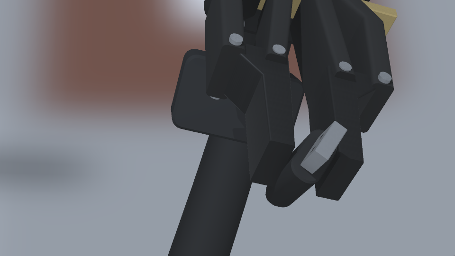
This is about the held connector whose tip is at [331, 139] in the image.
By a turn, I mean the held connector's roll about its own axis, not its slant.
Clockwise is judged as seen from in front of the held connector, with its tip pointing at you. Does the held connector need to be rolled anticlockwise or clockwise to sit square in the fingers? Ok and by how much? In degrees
27 degrees anticlockwise

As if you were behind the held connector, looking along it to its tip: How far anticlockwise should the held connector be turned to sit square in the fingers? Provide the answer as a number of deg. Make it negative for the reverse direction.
-27

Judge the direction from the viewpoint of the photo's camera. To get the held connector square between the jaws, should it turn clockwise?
no

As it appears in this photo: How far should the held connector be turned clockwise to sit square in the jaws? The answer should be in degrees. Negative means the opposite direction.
-27
